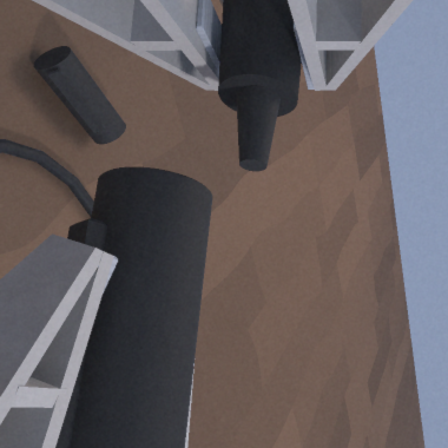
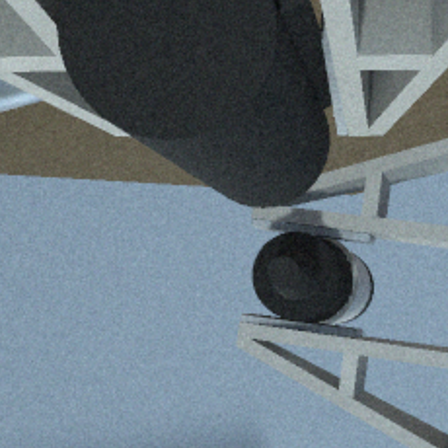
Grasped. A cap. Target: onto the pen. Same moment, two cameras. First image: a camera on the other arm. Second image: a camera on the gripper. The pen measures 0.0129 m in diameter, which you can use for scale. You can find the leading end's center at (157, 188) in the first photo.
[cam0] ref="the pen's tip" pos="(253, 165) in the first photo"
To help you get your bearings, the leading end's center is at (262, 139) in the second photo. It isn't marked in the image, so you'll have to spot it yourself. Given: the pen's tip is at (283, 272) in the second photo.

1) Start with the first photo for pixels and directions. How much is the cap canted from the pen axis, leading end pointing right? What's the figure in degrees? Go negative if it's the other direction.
1
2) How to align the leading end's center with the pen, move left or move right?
right
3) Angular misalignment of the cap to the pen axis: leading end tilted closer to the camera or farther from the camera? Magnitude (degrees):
0 degrees
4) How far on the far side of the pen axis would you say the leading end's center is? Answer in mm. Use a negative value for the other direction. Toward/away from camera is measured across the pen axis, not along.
8.6
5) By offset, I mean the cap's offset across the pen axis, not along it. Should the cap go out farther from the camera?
No
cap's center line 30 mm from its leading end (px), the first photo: (127, 398)
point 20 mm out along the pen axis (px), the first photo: (242, 304)
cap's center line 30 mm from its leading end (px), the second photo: (199, 66)
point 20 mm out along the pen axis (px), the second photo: (253, 264)
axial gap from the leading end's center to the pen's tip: 2.0 mm
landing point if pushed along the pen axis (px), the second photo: (265, 142)
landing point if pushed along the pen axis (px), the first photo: (159, 176)
